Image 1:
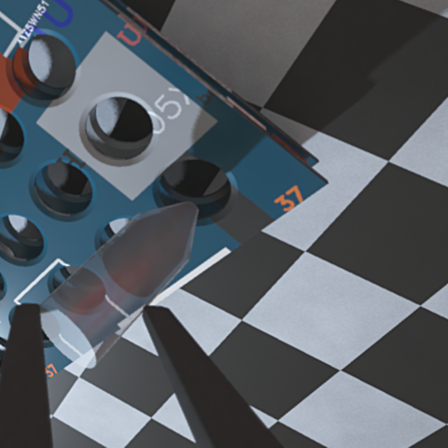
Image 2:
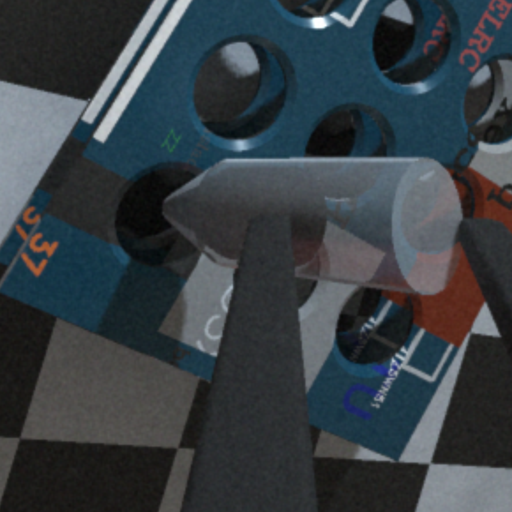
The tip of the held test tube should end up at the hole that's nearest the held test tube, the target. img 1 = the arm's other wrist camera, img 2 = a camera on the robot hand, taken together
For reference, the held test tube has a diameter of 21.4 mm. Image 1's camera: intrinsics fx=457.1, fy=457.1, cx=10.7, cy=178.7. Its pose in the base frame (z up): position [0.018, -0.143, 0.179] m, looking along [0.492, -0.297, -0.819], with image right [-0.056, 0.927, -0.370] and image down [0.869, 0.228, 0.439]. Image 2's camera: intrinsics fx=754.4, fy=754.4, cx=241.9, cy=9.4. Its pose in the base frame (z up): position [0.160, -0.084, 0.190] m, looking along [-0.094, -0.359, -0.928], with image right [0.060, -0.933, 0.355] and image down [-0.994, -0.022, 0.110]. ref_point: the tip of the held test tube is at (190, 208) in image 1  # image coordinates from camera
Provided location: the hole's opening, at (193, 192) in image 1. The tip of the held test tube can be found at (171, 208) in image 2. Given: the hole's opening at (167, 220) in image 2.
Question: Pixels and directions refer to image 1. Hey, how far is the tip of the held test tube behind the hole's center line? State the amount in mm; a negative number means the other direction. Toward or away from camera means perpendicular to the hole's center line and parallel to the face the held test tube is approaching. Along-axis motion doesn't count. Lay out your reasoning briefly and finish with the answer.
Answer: Image 1: leading end at (190, 208), hole at (193, 192)
Image 2: leading end at (171, 208), hole at (167, 220)
Let g be the gap along the axis, d the offset away from image 1's camera, and s the offset to the right in image 1
s ≈ -0.4 mm
In image 1 it looks 5.5 mm out along the axis: 0.46 g + 0.89 d = 5.5
In image 2 it looks -1.5 mm out along the axis: 0.45 g - 0.8 d - 0.4 s = -1.5
Solving: g = 3.8 mm, d = 4.2 mm
Final answer: 4.2
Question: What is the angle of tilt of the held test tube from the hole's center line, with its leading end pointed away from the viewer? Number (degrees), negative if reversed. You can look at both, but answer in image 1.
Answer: -12
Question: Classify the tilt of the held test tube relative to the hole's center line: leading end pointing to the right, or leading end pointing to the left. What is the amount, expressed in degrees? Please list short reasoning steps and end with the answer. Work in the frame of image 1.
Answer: Leading end at (190, 208)
50 mm back along its center line: (99, 300)
If it were straight, that would be at (181, 305)
The difference has a component of 84.9 px to the left
At about 3.86 px/mm, that's 84.9 / 3.86 = 22.0 mm
Its back end leans asin(22.0 / 50) = 26° that way, so its leading end points to the right
Final answer: right, 26°
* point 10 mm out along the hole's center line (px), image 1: (192, 206)
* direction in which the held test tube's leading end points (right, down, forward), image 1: [0.72, -0.51, 0.48]
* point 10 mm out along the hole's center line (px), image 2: (179, 237)
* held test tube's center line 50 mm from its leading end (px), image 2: (353, 220)
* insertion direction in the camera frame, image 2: [-0.36, -0.11, 0.93]
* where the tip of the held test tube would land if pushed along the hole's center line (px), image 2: (167, 202)
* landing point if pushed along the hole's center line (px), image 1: (191, 202)
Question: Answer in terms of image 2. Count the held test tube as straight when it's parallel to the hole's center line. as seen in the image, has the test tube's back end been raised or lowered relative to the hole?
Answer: it's been raised.
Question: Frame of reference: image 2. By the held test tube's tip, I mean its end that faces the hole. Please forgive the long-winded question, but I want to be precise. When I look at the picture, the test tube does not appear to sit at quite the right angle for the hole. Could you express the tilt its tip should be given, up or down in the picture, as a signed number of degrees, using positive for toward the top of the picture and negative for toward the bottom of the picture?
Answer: +13°
